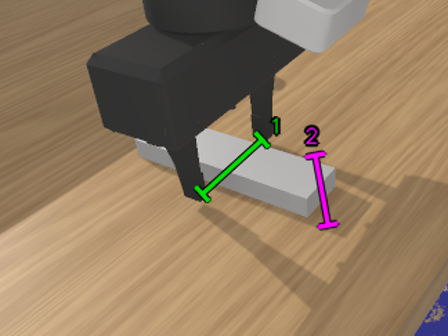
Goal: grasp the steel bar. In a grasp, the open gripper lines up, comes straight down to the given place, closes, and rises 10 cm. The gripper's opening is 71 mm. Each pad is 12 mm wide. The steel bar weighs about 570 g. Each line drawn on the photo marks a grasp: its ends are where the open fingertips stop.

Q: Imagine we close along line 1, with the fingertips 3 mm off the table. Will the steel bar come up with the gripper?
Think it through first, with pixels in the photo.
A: Open fingertips: [202, 194] and [262, 139]
Way in: clear.
The fingers overlap it by 12 mm from their tips.
Width at the pads: 35 mm
Once gripped, the pads press on it head-on.
Weight: about 570 g
Center of mass: [230, 161], 1 mm horizontally from the middle of where it's gripped
The pads can hold that.
Answer: Yes
